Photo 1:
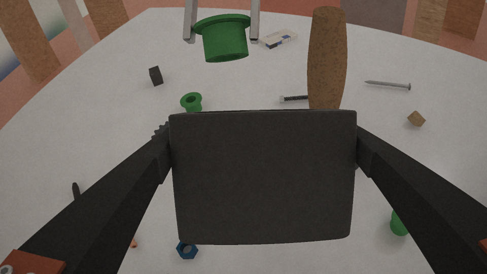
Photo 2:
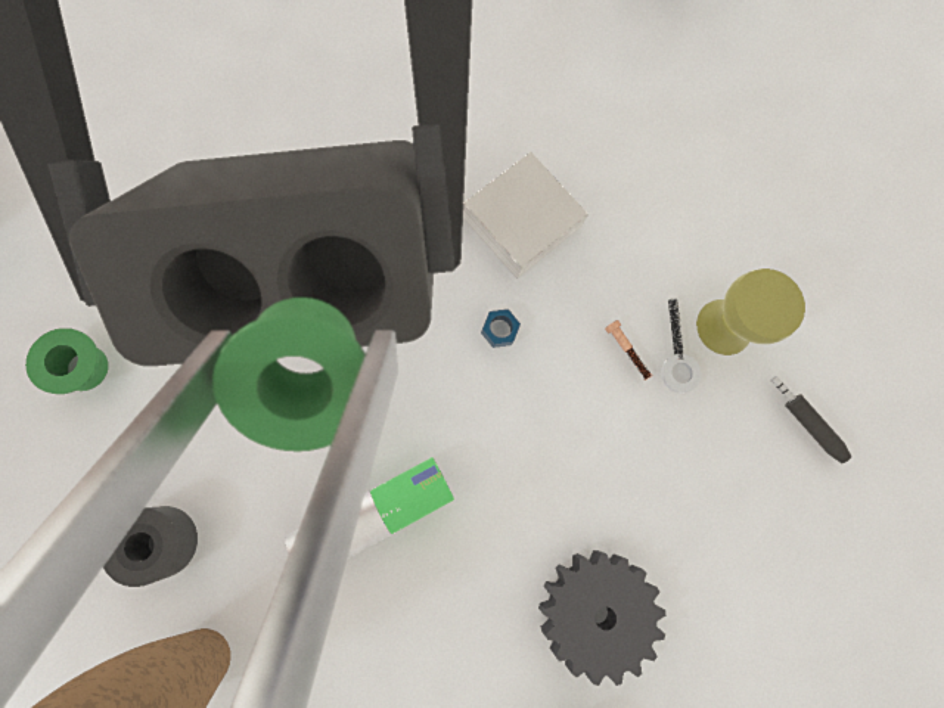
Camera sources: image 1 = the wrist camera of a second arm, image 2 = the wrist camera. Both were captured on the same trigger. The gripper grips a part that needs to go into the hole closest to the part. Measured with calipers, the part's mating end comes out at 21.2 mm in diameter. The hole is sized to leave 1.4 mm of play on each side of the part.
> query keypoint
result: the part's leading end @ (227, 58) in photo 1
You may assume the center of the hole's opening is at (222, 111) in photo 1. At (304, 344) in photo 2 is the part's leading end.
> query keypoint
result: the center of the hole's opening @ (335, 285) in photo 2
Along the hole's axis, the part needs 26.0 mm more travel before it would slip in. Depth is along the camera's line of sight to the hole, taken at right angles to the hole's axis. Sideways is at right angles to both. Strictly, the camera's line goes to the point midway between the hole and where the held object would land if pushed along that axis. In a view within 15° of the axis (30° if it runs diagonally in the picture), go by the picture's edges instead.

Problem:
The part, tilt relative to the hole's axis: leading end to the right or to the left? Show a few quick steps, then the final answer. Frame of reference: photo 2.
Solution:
Leading end at (304, 344)
10 mm back along its center line: (299, 368)
If it were straight, that would be at (293, 369)
The difference has a component of 5.1 px to the right
At about 5.29 px/mm, that's 5.1 / 5.29 = 1.0 mm
Its rear end leans asin(1.0 / 10) = 6° that way, so its leading end points to the left
So: left

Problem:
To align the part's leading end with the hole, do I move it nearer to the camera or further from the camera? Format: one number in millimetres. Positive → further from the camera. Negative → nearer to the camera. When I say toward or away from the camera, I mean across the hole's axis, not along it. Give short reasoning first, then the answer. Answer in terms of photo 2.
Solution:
Photo 2: leading end at (304, 344), hole at (335, 285)
Photo 1: leading end at (227, 58), hole at (222, 111)
Let g be the gap along the axis, d the offset away from photo 2's camera, and s the offset to the right in photo 2
s ≈ -1.3 mm
In photo 2 it looks 13.8 mm out along the axis: 0.43 g + 0.9 d + 0.01 s = 13.8
In photo 1 it looks 26.0 mm out along the axis: 1.0 g + 0.02 d + 0.02 s = 26.0
Solving: g = 26.0 mm, d = 2.9 mm
So: -2.9

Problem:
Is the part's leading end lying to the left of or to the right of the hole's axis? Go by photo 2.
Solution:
left

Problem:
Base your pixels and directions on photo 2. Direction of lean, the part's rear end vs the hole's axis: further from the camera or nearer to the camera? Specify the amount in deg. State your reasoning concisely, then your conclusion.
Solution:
If it were straight, the part would be seen about 31° from end-on
It's seen about 28° from end-on
Its rear end leans 31 - 28 = 3° nearer to the camera, so its leading end points further from the camera
So: 3° nearer

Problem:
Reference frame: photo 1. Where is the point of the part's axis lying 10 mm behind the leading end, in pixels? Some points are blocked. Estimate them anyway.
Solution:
(224, 38)

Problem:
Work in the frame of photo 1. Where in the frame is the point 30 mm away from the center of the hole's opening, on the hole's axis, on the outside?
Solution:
(221, 49)

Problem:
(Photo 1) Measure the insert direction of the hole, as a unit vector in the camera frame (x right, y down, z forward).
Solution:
[0.03, 0.99, 0.12]

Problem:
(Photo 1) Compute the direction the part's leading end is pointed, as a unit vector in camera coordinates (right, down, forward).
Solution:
[0.14, 0.98, 0.12]

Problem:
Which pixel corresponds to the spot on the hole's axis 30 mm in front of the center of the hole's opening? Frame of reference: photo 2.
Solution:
(311, 344)

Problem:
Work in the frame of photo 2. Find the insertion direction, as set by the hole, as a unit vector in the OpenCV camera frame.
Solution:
[-0.03, -0.49, 0.87]

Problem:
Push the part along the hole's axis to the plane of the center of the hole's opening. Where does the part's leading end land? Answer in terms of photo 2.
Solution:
(326, 294)

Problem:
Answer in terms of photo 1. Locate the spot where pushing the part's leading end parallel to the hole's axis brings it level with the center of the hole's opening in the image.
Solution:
(228, 111)
